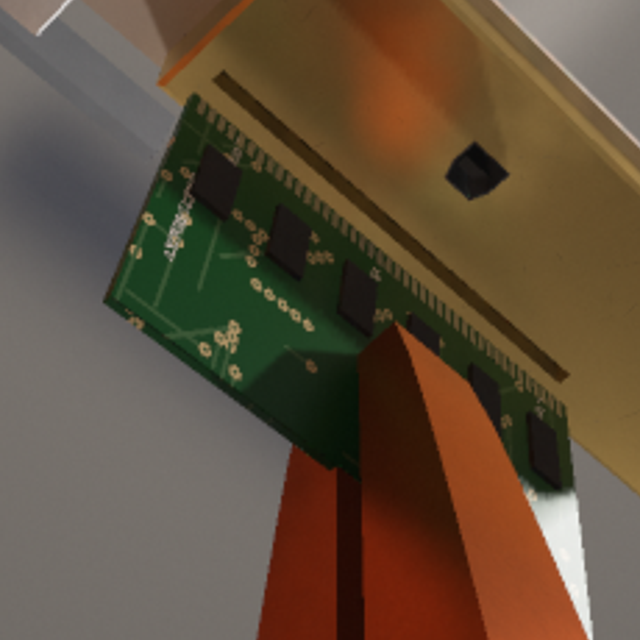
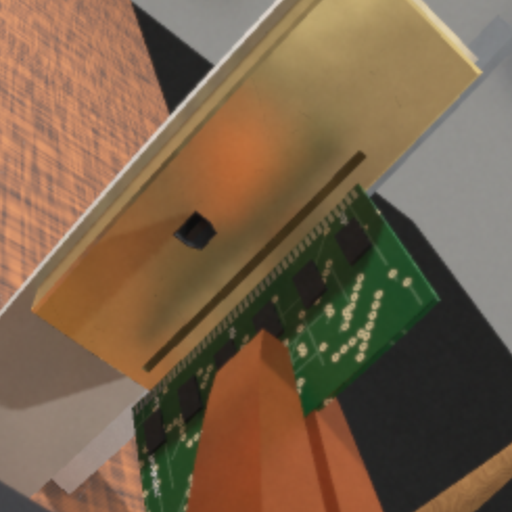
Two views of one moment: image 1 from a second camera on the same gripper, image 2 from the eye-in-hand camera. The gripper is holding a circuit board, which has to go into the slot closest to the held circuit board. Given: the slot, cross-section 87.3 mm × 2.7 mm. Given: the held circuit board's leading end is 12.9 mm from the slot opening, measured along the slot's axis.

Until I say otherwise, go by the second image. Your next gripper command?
Swing the circuit board's tail end 7.0 degrees to the left and 6.1 degrees toward the viewer, pivoting on its leading end. Move the circuit board 3.1 mm to the right and 2.6 mm toward the viewer. Then slide it straight in.
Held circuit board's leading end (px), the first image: [390, 262]
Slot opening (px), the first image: [402, 237]
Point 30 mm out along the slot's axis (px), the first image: [414, 340]
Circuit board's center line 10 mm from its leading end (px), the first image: [387, 304]
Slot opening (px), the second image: [246, 270]
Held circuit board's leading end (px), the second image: [238, 306]
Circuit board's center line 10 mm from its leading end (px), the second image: [246, 331]
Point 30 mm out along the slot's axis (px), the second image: [255, 334]
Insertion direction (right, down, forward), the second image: [-0.12, -0.33, 0.93]
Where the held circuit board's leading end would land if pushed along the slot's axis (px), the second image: [236, 280]
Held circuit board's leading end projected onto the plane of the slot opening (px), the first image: [386, 222]
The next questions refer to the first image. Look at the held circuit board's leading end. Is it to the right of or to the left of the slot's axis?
Left
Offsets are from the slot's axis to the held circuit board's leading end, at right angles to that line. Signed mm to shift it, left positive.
-2.4 mm
